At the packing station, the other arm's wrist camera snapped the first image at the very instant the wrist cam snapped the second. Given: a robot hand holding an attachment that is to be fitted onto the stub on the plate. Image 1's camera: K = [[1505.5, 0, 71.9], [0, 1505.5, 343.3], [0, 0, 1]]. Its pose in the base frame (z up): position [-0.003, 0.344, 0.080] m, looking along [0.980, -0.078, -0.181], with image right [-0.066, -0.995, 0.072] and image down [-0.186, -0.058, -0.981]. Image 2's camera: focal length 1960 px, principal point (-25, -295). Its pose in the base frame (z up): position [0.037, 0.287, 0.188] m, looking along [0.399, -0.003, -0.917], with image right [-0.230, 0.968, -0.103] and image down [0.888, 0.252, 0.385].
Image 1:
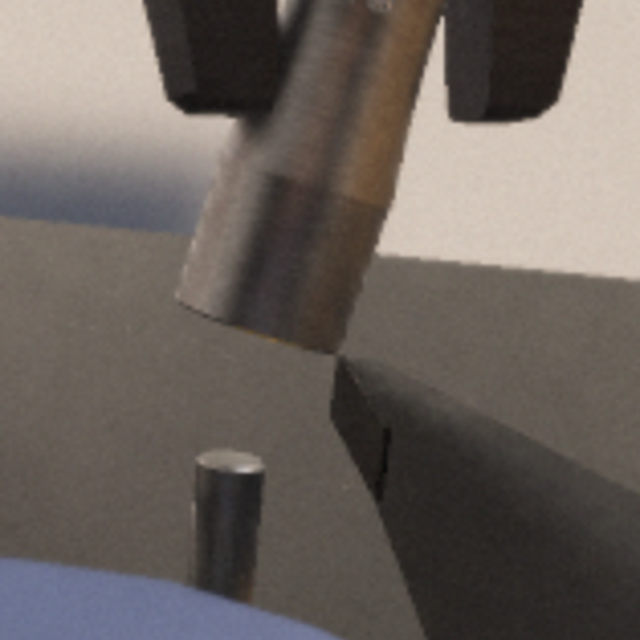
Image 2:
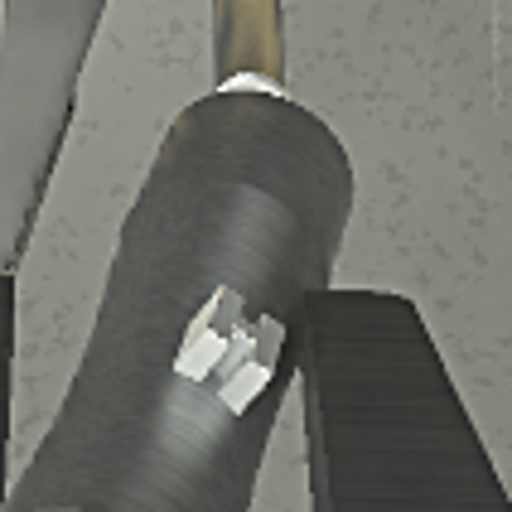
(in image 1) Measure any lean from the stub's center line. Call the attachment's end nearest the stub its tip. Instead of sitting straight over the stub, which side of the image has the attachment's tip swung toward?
Left
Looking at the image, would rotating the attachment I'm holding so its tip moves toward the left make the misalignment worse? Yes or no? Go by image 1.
Yes
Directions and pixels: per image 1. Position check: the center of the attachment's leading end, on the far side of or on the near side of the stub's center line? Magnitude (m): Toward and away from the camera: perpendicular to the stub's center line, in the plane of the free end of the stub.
Near side, 0.002 m
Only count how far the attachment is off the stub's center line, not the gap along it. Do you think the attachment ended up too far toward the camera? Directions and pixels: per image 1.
Yes
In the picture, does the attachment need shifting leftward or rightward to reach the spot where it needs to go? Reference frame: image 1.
It needs shifting leftward.
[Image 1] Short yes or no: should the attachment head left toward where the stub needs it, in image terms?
Yes
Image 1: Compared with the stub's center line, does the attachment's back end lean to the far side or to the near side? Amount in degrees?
Far side, 3.0 deg
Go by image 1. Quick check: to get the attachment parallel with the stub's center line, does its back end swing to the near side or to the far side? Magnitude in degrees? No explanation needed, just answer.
Near side, 3.0 deg
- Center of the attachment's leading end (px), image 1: (256, 326)
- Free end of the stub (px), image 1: (231, 458)
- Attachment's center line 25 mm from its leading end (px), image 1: (348, 50)
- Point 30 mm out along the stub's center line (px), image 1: (262, 126)
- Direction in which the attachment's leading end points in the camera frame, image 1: [-0.30, 0.94, 0.15]
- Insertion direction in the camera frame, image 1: [-0.07, 0.98, 0.18]
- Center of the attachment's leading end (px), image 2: (256, 174)
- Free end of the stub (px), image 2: (251, 107)
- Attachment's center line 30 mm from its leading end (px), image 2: (165, 421)
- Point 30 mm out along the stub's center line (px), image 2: (262, 350)
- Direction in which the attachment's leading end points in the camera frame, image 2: [0.32, -0.32, 0.89]
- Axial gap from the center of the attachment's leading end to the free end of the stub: 0.013 m
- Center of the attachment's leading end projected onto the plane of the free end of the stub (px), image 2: (252, 83)
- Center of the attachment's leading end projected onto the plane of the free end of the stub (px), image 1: (242, 465)
